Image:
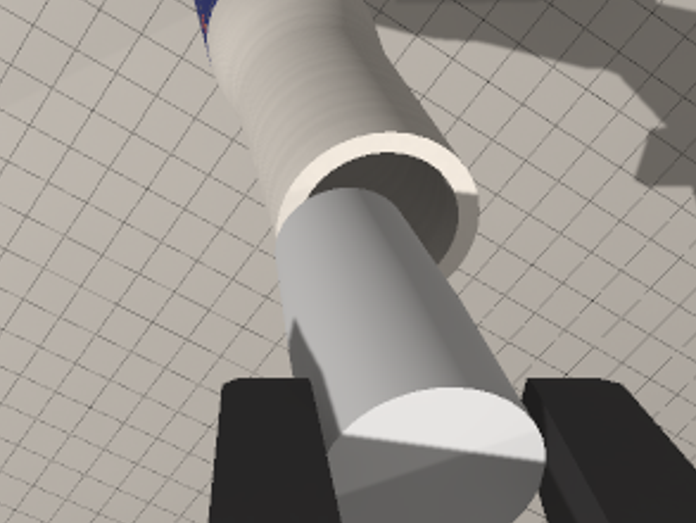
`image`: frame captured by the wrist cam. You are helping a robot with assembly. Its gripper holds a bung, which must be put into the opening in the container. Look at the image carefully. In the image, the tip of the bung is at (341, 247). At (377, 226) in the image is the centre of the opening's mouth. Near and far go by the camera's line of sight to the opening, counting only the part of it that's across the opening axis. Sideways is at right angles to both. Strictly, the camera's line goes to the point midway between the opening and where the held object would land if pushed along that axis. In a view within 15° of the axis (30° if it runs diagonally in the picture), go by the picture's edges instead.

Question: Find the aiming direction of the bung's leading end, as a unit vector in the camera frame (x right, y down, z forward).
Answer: [-0.05, -0.50, 0.87]
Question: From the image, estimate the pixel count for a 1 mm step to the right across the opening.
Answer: 10.2
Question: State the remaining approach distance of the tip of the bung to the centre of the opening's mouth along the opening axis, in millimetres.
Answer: 2.3 mm
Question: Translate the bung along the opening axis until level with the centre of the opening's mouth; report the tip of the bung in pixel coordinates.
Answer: (336, 236)
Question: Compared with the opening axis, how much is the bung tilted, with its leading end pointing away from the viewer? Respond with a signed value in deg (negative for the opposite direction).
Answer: -1
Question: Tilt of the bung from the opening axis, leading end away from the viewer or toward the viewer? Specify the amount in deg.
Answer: toward, 1°
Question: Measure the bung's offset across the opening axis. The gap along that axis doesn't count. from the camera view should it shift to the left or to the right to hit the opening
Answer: to the right
